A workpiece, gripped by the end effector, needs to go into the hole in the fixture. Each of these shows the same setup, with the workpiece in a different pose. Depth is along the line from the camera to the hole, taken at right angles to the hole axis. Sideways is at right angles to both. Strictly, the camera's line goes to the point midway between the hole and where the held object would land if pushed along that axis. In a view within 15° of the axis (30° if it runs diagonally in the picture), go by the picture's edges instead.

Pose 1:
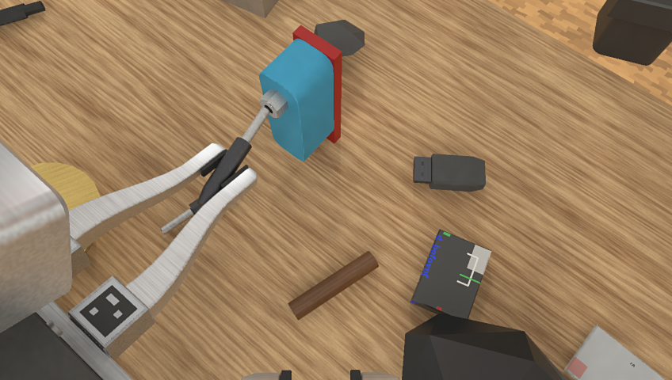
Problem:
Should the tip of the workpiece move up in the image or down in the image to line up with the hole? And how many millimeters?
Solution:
Down, 1 mm

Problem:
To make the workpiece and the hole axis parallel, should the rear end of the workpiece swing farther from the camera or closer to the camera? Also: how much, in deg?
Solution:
Farther, 5 deg

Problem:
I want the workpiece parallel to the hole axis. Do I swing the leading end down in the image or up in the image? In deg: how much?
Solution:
Down, 10 deg

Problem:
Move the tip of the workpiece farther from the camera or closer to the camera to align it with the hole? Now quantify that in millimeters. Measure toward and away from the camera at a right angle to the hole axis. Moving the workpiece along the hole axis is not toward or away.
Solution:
Farther, 1 mm
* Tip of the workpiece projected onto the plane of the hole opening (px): (268, 107)

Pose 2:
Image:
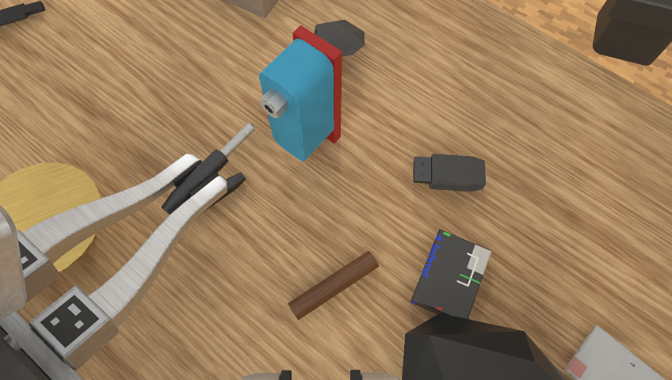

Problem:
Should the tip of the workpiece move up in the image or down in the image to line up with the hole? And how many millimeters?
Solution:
0 mm

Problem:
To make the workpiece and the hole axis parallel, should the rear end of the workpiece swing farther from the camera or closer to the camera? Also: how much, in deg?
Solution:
0 deg

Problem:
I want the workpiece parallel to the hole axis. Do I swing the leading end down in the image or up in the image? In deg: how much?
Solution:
0 deg

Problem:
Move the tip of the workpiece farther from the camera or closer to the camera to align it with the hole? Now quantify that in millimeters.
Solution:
0 mm
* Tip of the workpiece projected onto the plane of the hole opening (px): (268, 109)

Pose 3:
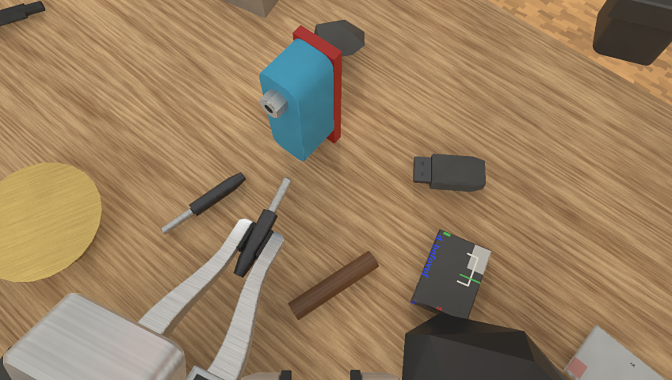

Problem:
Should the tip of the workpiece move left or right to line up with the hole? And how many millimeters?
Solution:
Left, 27 mm

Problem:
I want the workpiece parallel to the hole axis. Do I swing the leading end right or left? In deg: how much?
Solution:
Right, 15 deg

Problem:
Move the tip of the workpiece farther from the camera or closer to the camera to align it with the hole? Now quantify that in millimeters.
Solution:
Closer, 20 mm
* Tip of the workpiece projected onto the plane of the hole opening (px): (303, 162)
